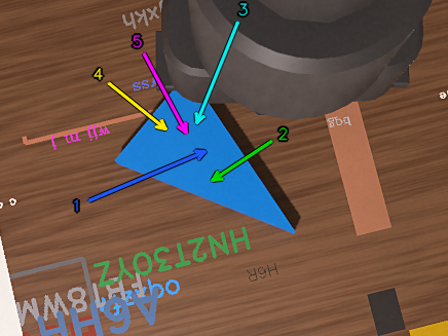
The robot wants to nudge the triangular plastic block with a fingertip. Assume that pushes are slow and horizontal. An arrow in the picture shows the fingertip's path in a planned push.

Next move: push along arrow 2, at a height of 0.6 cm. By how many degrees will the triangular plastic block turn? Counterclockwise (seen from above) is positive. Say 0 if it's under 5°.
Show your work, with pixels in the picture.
The push goes from [271, 141] to [212, 179].
In the picture, it goes mostly left.
The center of mass is at [199, 156].
The push's line passes below the center of mass.
Pushing left, below the center of mass, turns it clockwise.
Answer: -29
